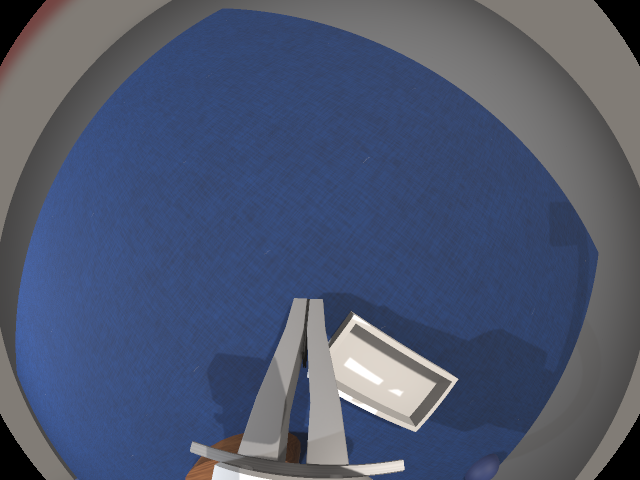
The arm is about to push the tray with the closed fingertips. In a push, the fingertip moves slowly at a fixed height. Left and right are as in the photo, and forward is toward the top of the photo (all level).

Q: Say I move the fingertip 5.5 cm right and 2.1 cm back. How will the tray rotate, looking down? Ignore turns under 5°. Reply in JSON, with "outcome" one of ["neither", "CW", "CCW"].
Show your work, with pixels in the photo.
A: The push goes from (308, 309) to (389, 337).
In the photo, it goes mostly right.
The center of mass is at (385, 376).
The push's line passes above the center of mass.
Pushing right, above the center of mass, turns it clockwise.
Answer: {"outcome": "CW"}
